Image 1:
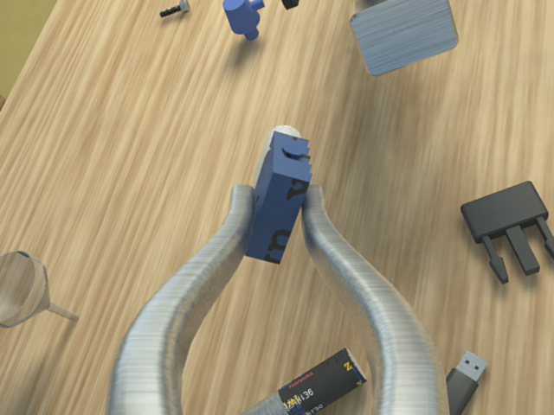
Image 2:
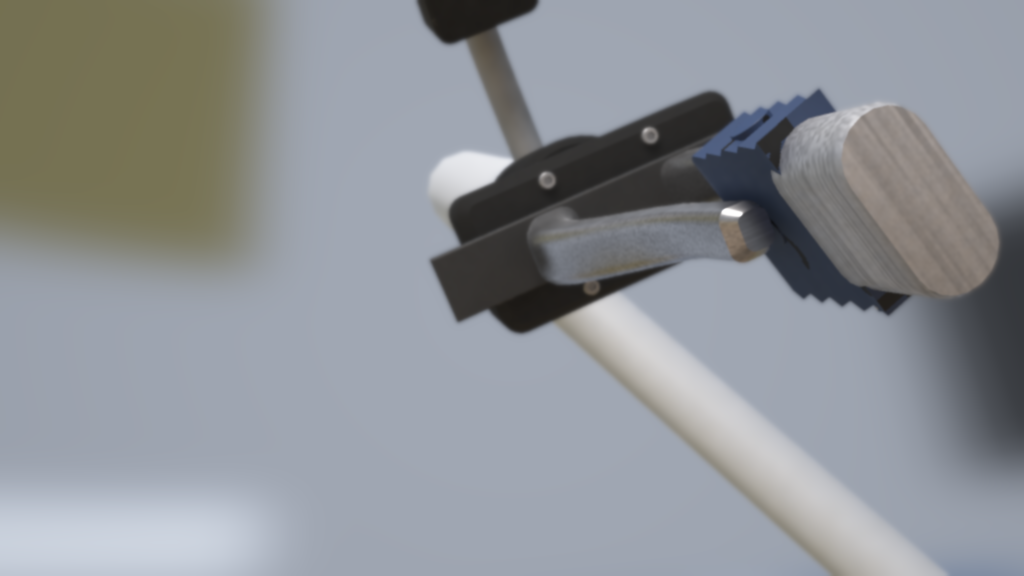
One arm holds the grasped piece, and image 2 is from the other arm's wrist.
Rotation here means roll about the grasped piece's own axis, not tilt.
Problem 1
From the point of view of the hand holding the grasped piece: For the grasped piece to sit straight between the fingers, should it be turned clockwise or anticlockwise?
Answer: anticlockwise
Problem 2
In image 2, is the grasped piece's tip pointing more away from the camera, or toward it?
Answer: toward
